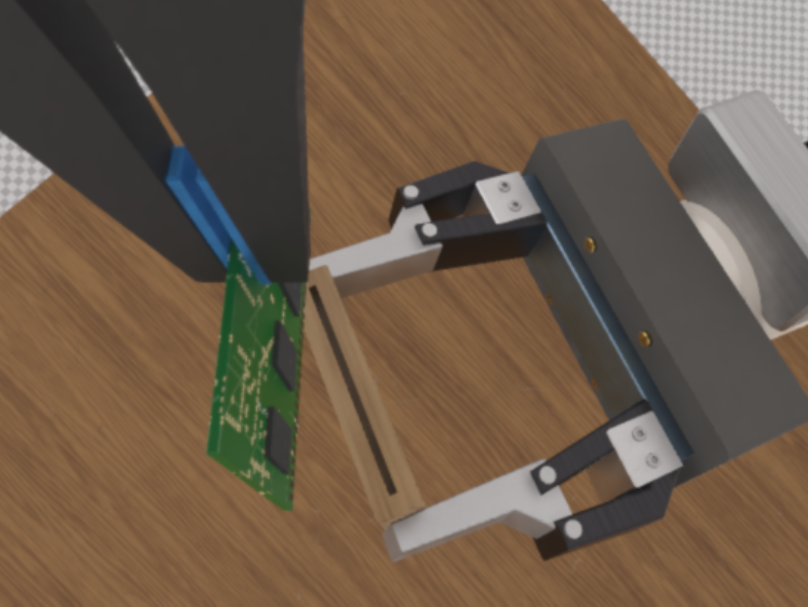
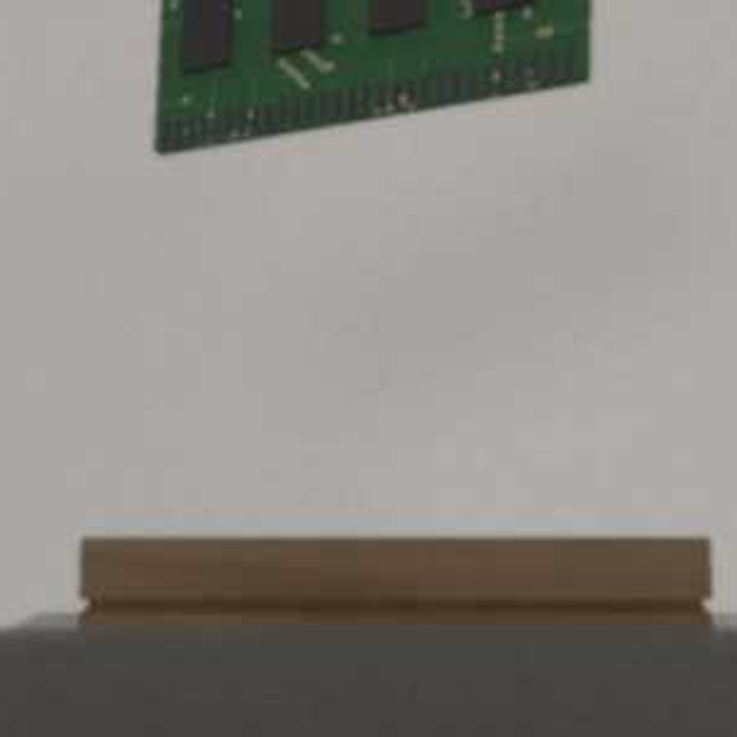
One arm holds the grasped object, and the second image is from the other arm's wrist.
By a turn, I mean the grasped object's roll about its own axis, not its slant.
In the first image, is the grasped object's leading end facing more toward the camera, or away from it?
Away
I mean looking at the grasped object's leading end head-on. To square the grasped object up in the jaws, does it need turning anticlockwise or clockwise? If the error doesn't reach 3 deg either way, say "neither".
neither
